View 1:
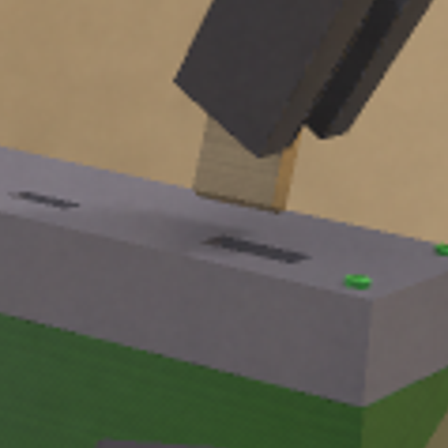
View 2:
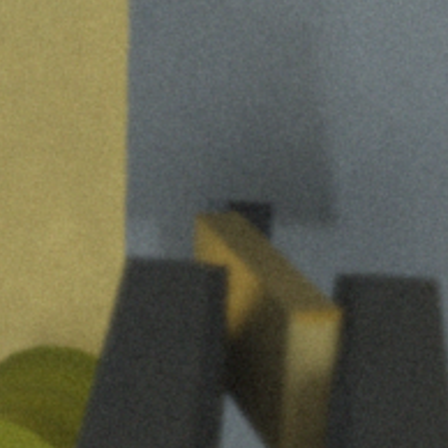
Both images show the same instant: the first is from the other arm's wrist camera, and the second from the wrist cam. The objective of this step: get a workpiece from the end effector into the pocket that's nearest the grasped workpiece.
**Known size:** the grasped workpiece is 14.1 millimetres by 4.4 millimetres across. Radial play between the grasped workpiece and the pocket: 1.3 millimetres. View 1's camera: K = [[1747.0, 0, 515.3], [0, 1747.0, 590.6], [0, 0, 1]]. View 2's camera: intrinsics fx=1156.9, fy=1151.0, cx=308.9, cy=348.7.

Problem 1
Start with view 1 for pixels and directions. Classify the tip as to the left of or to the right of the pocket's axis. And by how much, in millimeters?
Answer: 3.3 mm left
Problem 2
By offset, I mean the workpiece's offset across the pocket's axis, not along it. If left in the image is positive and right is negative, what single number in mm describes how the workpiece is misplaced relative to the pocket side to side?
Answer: +3.3 mm
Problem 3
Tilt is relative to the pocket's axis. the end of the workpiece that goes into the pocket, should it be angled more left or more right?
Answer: right
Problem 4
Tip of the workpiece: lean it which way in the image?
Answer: Right
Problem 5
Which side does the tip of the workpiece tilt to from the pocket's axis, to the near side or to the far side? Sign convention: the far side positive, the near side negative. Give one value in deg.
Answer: -16
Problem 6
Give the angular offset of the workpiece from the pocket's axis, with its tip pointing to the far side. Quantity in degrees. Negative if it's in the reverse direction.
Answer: -16
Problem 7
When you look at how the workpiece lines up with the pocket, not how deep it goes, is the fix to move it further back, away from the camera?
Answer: Yes
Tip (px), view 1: (237, 204)
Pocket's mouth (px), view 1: (256, 249)
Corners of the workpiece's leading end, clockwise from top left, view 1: (197, 195), (268, 210), (277, 214), (207, 199)
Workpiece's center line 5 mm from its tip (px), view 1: (244, 172)
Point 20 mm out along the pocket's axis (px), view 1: (264, 119)
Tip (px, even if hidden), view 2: (211, 275)
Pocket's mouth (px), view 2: (237, 273)
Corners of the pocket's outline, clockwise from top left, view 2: (209, 198), (274, 202), (264, 343), (202, 340)
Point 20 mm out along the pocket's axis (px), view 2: (235, 346)
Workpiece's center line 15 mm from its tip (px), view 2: (257, 329)
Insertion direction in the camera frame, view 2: [-0.05, -0.41, 0.91]
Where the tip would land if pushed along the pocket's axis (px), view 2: (213, 253)
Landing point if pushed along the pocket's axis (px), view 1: (234, 249)
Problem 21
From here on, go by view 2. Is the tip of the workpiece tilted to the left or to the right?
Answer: The tip is tilted to the left.
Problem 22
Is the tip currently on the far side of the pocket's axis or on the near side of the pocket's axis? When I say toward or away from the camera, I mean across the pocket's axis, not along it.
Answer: Near side
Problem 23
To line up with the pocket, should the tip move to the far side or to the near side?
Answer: Far side
